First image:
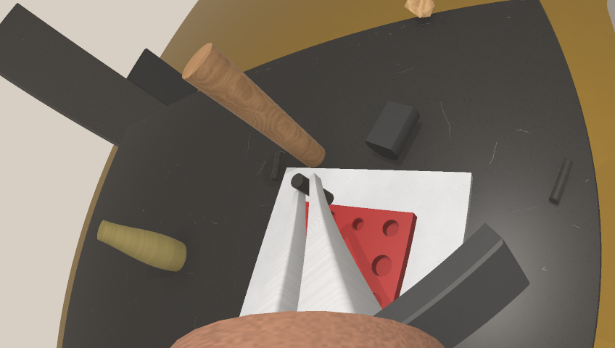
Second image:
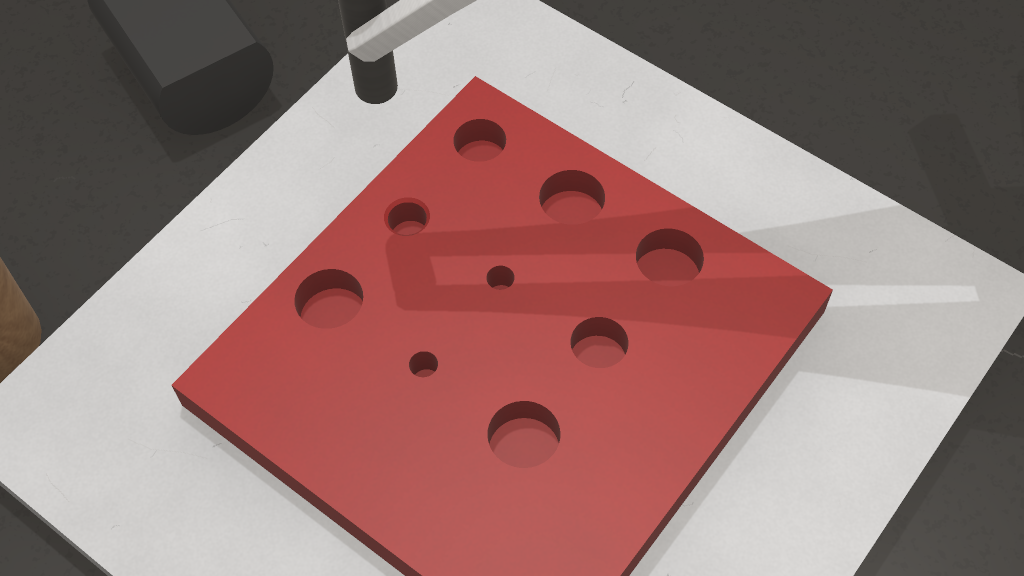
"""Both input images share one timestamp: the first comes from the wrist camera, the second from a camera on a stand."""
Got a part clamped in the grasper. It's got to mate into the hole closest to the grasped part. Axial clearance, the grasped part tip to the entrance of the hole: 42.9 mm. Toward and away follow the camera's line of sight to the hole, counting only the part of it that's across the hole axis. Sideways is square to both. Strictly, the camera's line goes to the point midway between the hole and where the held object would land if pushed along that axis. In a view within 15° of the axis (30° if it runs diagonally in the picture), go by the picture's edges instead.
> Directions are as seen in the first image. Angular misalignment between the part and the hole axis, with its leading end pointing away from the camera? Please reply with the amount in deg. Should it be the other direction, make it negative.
-1
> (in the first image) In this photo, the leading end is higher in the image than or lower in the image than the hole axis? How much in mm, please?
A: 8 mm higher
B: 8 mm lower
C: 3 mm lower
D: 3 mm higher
D
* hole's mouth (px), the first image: (357, 223)
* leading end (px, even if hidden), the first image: (328, 199)
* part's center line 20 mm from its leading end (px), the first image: (309, 187)
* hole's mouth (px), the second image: (406, 216)
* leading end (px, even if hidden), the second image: (376, 88)
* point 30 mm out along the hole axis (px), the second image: (394, 135)
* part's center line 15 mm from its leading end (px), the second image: (368, 39)
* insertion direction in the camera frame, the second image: [0.02, 0.50, 0.86]
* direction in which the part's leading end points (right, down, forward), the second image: [0.01, 0.47, 0.88]
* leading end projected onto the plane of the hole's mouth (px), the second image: (395, 209)
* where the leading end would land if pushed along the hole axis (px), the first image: (358, 219)
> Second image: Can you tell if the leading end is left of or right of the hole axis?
left
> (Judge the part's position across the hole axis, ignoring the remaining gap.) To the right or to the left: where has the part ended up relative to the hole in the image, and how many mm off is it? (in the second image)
To the left, 2 mm
